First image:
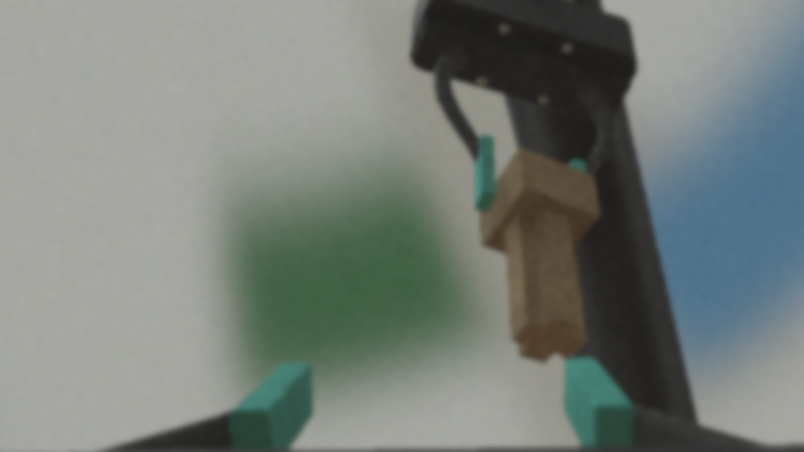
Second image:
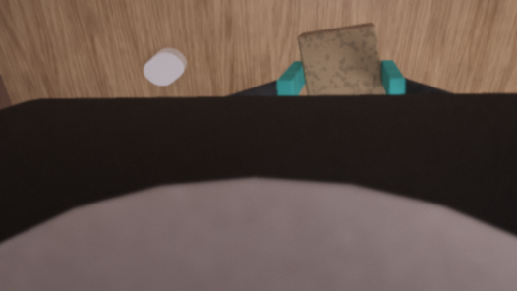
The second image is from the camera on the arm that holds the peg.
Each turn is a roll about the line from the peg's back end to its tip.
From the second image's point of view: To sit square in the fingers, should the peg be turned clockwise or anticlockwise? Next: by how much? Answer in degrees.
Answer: 7 degrees clockwise
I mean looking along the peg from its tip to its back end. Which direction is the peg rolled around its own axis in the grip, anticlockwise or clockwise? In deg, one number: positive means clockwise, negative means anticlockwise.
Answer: 7
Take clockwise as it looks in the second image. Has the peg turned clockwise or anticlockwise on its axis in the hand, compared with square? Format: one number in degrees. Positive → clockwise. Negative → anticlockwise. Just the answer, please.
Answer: -7
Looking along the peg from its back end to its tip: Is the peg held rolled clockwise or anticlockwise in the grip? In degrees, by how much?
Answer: 7 degrees anticlockwise
